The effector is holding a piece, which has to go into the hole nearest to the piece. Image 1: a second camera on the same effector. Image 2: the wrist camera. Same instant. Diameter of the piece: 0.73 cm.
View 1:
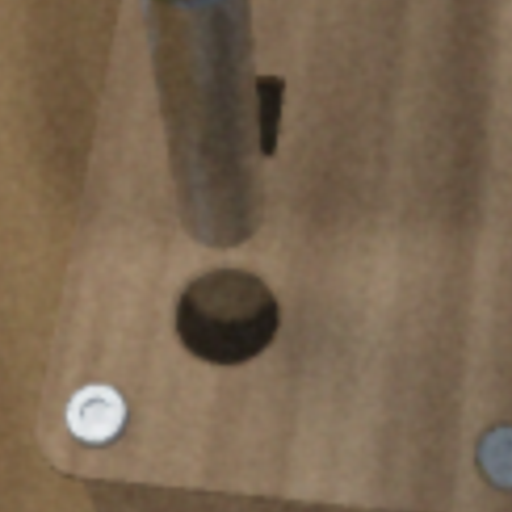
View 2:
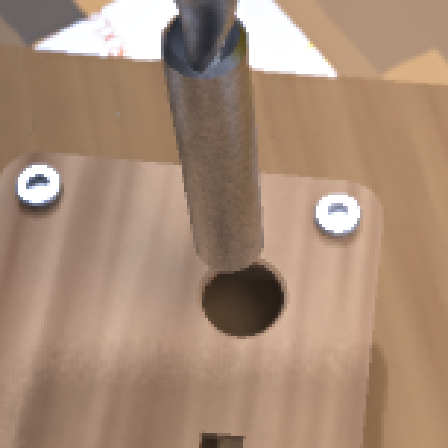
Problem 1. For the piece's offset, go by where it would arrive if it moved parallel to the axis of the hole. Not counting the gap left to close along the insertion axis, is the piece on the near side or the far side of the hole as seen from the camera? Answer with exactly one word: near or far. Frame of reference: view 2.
near

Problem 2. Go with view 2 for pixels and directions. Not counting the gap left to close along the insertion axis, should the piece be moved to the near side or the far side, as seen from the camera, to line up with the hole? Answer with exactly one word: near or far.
far

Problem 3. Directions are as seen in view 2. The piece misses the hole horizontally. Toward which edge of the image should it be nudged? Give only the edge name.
right

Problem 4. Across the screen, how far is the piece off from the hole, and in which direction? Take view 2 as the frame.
0.7 mm to the left
